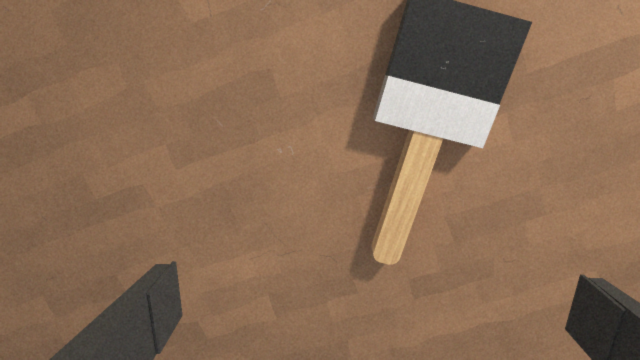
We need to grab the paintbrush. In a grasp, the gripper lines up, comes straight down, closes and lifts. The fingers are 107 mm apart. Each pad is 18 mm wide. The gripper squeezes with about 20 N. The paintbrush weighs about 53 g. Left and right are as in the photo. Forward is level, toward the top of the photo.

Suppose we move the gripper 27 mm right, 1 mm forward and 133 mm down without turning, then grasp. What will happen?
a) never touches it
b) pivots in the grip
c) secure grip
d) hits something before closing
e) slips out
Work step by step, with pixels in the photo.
Open fingertips: (307, 161) and (480, 165)
Their height above the table: 7 mm
Way in: clear.
The fingers overlap it by 5 mm from their tips.
Width at the pads: 24 mm
Once gripped, the pads press on it head-on.
Weight: about 53 g
Center of mass: (432, 116), 30 mm horizontally from the middle of where it's gripped
The pads can hold that.
Answer: c
